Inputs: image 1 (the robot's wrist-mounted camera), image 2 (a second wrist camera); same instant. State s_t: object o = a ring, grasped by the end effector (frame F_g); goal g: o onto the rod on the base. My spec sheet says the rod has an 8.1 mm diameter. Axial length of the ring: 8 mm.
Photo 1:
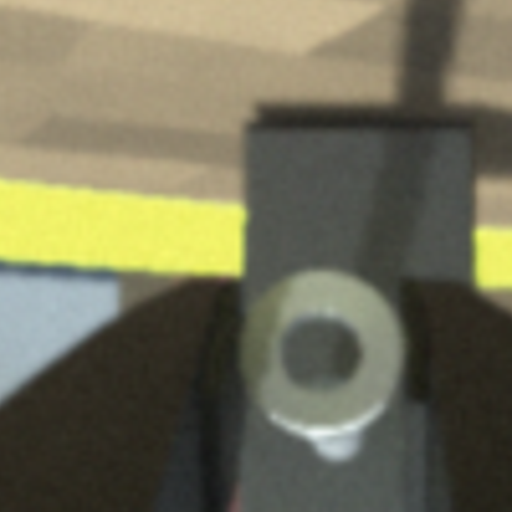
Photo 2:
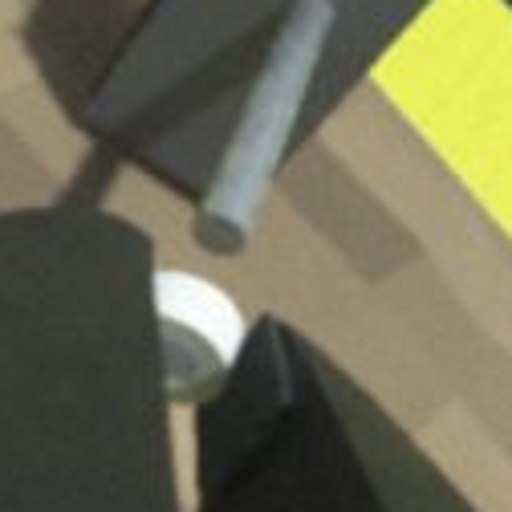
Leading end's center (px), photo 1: (322, 358)

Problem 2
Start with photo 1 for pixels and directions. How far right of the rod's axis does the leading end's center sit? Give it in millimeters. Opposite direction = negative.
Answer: -1

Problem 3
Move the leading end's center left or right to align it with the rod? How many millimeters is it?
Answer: 1 mm right
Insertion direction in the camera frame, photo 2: [0.29, -0.63, 0.72]
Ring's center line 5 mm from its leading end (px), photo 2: (169, 344)
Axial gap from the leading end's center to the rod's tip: 13 mm
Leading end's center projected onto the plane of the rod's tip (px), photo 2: (206, 256)
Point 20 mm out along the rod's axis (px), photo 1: (327, 394)
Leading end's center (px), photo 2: (179, 318)
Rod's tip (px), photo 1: (331, 407)
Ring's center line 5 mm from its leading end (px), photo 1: (321, 353)
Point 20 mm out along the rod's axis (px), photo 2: (176, 335)
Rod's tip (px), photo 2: (218, 235)

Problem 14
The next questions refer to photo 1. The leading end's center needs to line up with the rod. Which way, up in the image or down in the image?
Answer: Down
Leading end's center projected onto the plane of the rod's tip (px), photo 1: (324, 369)

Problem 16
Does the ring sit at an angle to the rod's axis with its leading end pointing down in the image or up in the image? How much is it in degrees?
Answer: 0.0°

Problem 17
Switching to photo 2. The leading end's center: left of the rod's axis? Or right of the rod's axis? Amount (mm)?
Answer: 0 mm

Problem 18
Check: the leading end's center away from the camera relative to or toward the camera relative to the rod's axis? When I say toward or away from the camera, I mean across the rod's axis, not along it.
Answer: Away

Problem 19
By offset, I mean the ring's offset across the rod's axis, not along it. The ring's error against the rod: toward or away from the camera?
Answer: Away
